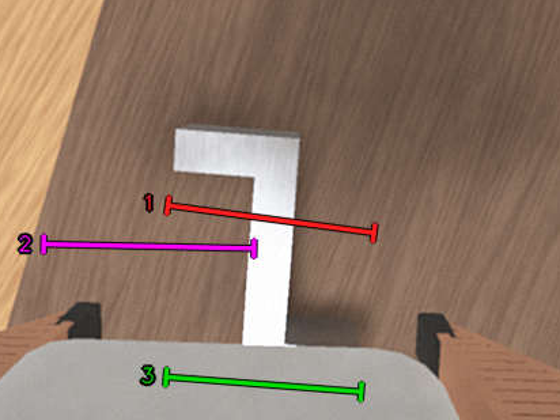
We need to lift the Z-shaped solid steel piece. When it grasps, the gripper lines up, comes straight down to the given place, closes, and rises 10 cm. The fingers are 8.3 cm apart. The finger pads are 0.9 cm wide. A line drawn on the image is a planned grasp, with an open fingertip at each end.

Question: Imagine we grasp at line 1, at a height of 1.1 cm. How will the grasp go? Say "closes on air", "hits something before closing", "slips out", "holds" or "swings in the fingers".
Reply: holds
